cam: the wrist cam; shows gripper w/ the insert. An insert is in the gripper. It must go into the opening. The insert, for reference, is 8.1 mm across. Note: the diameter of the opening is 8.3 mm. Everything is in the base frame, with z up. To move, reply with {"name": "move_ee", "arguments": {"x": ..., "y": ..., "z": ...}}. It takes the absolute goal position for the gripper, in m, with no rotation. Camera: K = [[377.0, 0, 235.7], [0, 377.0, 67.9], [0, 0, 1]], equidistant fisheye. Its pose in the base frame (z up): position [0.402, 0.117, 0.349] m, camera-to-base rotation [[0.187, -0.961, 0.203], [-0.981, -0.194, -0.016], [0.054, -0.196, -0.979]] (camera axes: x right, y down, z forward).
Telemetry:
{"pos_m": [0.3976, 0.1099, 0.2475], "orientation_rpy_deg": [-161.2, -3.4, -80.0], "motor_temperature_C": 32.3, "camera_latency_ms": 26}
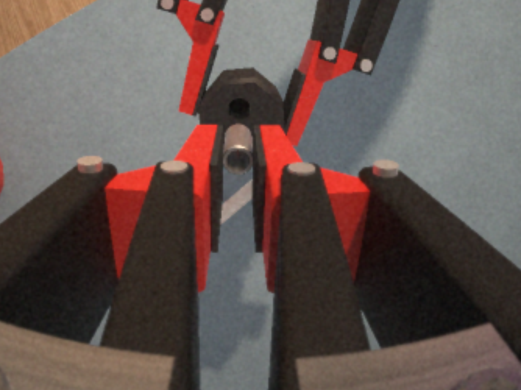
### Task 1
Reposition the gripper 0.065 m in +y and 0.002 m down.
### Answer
{"name": "move_ee", "arguments": {"x": 0.3976, "y": 0.1749, "z": 0.2455}}

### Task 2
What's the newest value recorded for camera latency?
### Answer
26 ms
